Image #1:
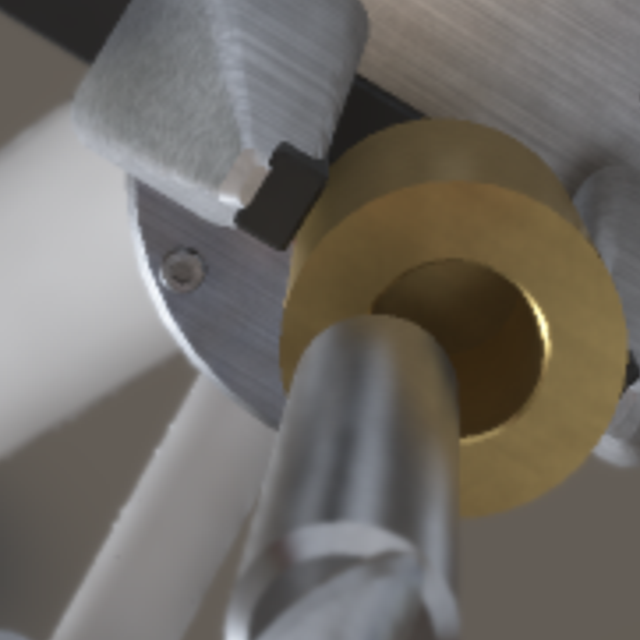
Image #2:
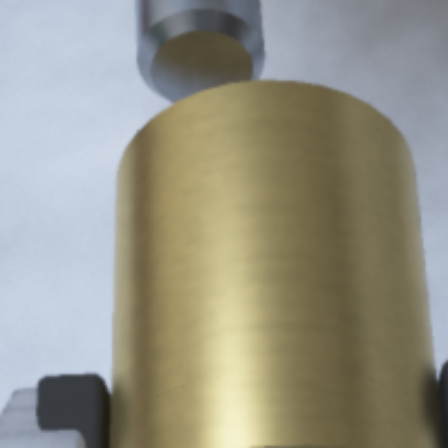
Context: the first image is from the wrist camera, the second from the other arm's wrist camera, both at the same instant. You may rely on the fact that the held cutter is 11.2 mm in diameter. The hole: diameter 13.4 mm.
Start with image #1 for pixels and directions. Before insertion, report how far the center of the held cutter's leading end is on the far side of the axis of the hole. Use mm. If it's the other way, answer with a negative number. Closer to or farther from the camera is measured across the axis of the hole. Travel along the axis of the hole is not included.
-0.9

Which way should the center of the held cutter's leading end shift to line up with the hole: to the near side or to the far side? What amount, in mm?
far side, 0.9 mm

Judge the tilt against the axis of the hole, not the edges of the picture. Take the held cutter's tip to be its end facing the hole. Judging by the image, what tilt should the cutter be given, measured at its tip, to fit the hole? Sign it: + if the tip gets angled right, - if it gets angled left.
-2.5°

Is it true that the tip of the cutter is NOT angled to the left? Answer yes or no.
yes
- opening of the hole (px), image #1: (453, 352)
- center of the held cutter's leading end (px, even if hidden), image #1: (375, 390)
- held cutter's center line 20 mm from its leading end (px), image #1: (362, 491)
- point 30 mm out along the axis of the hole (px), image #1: (475, 492)
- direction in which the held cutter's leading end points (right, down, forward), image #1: [0.04, -0.15, 0.99]
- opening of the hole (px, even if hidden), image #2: (265, 194)
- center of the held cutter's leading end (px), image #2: (201, 71)
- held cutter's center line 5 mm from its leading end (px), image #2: (199, 26)
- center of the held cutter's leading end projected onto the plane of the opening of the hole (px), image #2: (203, 176)
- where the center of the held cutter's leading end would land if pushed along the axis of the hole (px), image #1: (375, 346)

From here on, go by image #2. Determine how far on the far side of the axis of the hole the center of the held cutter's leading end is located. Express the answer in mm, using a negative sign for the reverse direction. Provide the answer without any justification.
-2.5

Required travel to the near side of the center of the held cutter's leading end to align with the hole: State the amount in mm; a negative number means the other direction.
-2.5

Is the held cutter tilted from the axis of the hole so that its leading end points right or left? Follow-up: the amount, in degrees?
right, 2.2°

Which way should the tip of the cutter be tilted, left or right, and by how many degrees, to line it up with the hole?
Left, 2.2 degrees
